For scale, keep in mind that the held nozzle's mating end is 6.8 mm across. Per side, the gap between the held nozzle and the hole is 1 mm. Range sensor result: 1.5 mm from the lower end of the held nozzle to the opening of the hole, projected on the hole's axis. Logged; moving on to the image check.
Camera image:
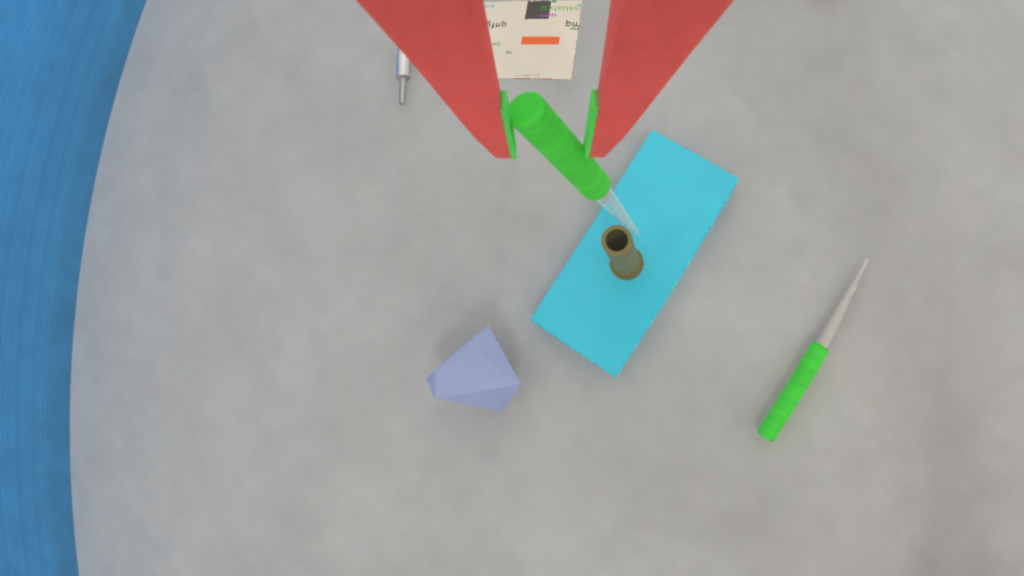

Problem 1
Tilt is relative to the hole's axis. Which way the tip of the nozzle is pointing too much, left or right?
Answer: It points too much to the right.
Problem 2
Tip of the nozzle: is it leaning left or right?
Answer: Right.
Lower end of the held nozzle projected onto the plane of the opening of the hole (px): (638, 234)
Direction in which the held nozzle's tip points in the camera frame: [0.45, 0.22, 0.87]
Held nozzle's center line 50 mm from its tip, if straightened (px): (627, 195)
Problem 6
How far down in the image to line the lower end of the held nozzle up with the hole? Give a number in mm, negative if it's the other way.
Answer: 1.9
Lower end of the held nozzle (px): (637, 233)
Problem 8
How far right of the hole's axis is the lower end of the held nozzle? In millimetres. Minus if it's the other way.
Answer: 8.3
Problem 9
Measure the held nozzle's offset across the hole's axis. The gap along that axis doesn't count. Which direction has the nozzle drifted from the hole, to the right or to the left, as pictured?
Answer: It has drifted to the right.
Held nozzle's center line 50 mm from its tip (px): (594, 184)
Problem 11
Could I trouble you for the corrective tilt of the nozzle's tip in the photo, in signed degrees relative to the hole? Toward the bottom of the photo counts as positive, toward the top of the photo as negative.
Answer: -5°
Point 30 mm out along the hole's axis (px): (608, 220)
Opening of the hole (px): (616, 240)
